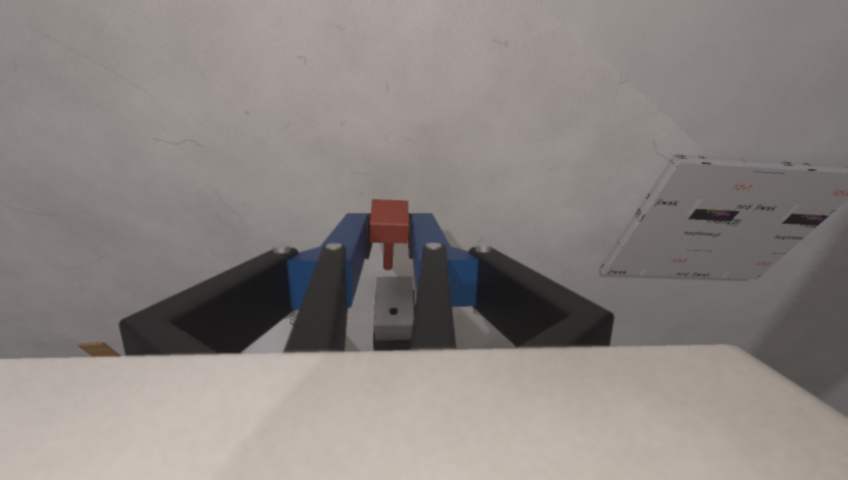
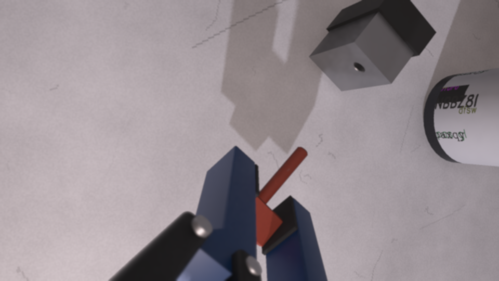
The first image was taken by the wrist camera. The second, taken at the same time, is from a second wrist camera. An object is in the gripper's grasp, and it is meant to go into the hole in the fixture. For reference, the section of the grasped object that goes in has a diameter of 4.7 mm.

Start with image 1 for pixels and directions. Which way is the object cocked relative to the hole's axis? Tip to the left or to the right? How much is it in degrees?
left, 3 degrees
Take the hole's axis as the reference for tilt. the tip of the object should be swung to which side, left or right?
right
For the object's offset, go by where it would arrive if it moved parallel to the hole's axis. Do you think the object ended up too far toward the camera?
Yes
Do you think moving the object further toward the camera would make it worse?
Yes
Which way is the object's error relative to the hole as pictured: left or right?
Left
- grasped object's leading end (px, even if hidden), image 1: (387, 267)
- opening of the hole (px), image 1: (393, 311)
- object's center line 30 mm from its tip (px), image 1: (389, 222)
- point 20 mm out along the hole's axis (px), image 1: (392, 289)
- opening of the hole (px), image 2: (358, 67)
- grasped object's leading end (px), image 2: (303, 149)
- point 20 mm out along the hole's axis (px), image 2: (328, 106)
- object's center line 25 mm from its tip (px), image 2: (259, 201)
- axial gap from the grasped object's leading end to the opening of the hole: 39.7 mm
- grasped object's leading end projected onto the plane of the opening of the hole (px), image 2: (364, 70)
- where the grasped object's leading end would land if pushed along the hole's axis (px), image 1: (389, 313)
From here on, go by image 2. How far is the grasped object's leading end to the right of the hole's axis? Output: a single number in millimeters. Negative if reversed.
2.6
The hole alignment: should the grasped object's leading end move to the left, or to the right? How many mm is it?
left, 2.6 mm
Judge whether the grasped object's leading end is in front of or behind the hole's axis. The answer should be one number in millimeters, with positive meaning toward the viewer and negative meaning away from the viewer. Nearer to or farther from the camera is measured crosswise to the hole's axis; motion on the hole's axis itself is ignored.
0.6
